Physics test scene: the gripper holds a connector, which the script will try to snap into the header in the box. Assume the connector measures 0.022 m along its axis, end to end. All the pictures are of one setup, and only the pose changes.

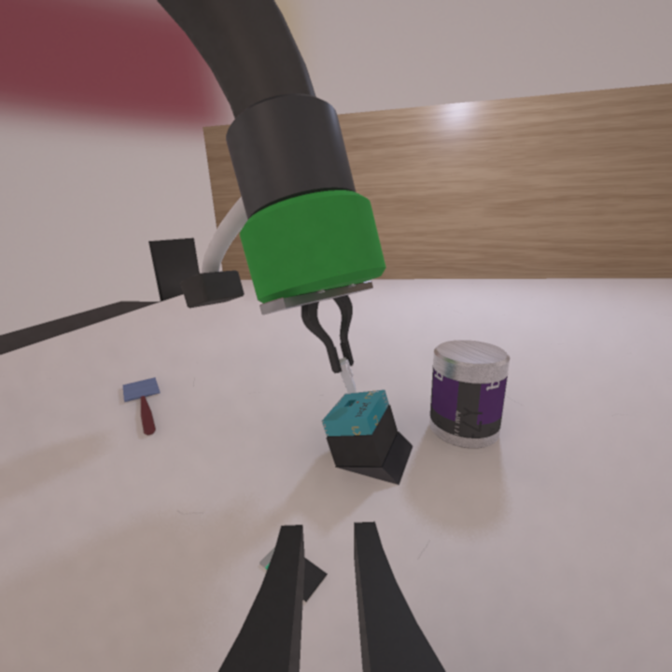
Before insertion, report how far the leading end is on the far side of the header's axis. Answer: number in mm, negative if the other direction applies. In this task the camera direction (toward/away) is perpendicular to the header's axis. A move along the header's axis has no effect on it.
0.4

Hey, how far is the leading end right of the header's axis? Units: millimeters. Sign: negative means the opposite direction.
3.9

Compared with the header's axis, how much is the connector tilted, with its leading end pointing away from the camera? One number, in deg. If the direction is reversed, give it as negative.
8

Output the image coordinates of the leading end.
(352, 389)

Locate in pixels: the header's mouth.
(350, 403)

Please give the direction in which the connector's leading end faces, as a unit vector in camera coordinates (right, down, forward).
[0.34, 0.88, 0.32]

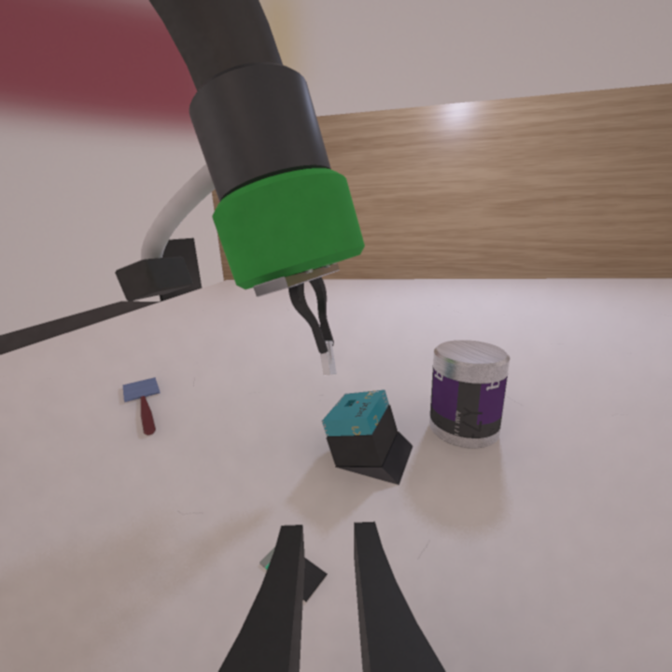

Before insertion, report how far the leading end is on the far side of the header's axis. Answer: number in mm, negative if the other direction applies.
-2.6

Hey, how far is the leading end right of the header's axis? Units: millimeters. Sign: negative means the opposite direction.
-7.2

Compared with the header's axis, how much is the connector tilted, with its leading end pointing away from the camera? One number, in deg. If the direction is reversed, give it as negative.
-17

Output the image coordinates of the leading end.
(330, 374)

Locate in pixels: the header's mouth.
(350, 403)

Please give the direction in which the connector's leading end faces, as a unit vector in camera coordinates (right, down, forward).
[0.15, 0.98, -0.12]

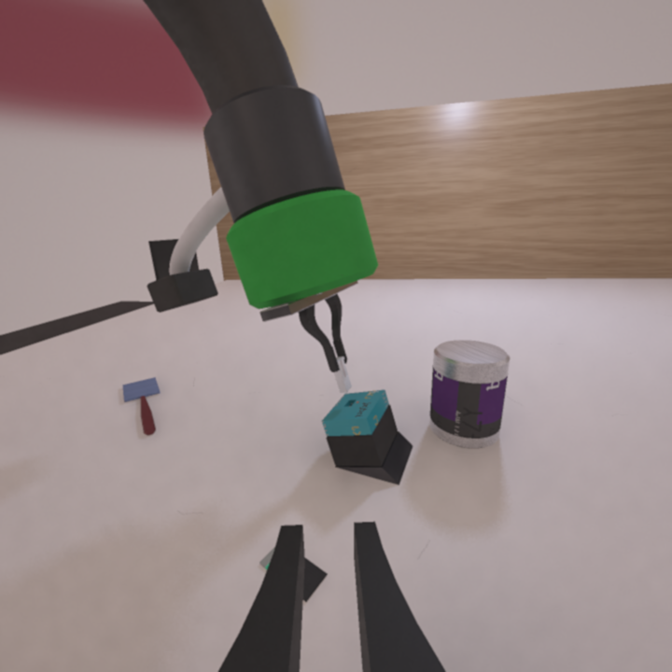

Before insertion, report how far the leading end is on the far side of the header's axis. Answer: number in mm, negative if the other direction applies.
0.0

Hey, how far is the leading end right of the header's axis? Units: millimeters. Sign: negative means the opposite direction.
0.0

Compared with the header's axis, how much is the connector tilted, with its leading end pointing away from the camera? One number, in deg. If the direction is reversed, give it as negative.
0

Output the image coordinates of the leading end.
(346, 390)

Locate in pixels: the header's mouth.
(350, 403)

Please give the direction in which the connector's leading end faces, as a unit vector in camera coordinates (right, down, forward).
[0.29, 0.94, 0.19]

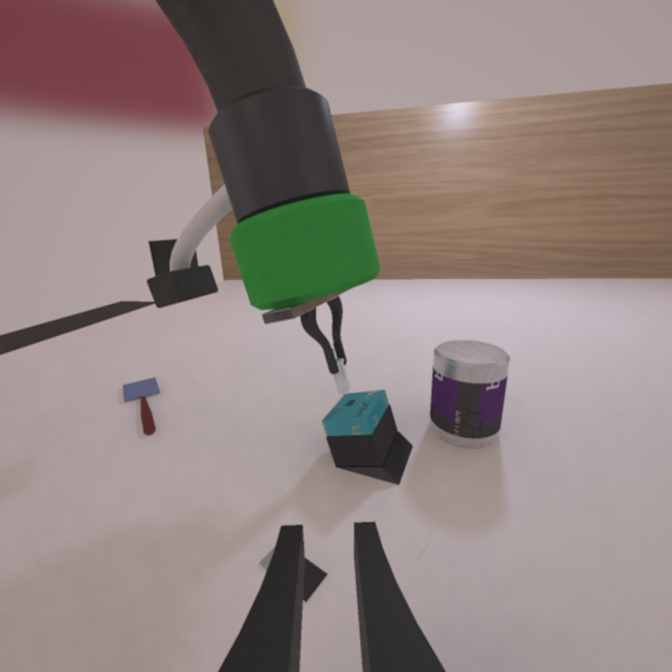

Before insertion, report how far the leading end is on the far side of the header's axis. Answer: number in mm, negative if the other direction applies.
1.6

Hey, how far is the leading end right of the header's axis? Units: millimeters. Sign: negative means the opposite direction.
-1.2

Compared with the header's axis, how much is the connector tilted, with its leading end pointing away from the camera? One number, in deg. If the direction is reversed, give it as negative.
2

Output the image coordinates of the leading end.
(344, 391)

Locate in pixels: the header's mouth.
(350, 403)

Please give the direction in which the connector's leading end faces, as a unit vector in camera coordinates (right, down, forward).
[0.26, 0.94, 0.21]
